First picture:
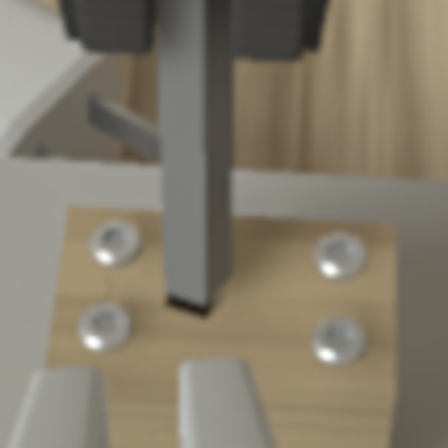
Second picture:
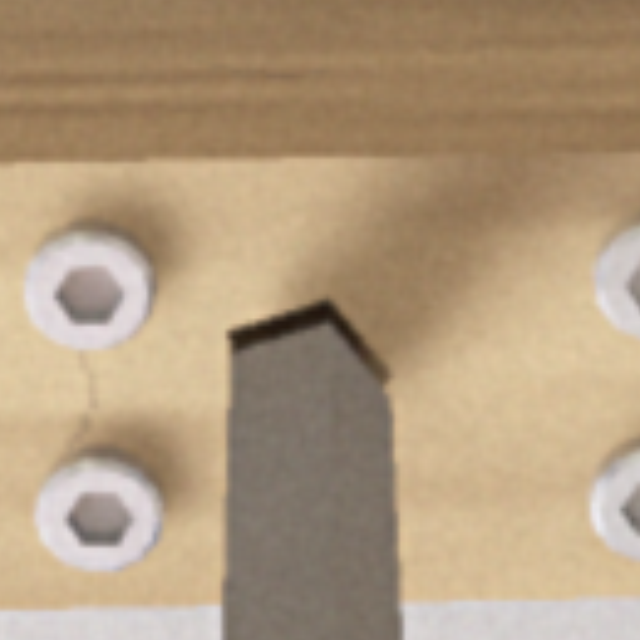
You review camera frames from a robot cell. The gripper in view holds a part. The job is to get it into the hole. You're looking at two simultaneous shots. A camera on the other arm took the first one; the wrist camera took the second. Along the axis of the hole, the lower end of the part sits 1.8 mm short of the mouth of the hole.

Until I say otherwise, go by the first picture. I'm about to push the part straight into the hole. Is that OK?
Yes. It's lined up and straight, so guide it straight in.
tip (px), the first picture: [195, 278]
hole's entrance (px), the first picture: [195, 289]
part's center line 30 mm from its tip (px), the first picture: [193, 81]
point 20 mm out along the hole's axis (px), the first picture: [195, 165]
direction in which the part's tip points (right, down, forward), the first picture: [0.01, 0.69, 0.72]
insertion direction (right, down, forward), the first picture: [0.00, 0.70, 0.72]
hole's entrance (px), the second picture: [302, 376]
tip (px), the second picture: [302, 395]
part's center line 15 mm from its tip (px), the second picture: [303, 580]
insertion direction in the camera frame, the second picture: [-0.02, -0.45, 0.89]
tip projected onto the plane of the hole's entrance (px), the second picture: [302, 375]
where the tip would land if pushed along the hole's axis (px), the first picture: [195, 289]
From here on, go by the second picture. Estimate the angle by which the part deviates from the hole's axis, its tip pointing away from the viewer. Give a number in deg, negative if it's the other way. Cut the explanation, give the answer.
0
